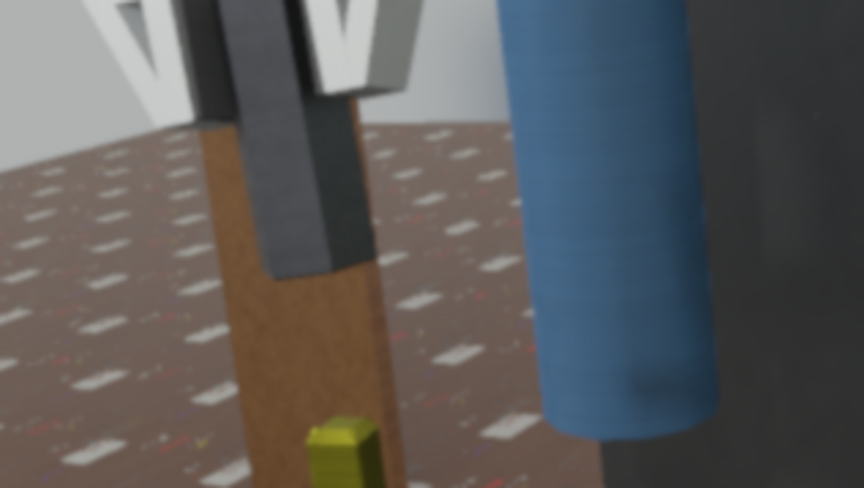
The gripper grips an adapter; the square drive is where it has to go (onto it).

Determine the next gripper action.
Tilt the adapter's top 3° right and 4° toward the camera, pivoting on its leading end. Roll it 8° clockwise, as seen from its top. Move the adapter 3.7 mm away from the camera. Then slide it straight on.
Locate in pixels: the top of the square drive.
(341, 423)
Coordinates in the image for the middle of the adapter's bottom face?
(320, 266)
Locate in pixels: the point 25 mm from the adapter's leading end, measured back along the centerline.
(276, 33)
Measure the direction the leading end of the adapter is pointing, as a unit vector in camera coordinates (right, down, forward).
[0.17, 0.97, 0.17]
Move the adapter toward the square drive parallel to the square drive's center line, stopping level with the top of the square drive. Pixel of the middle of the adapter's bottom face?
(343, 434)
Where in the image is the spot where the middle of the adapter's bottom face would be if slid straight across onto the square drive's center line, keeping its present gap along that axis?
(319, 259)
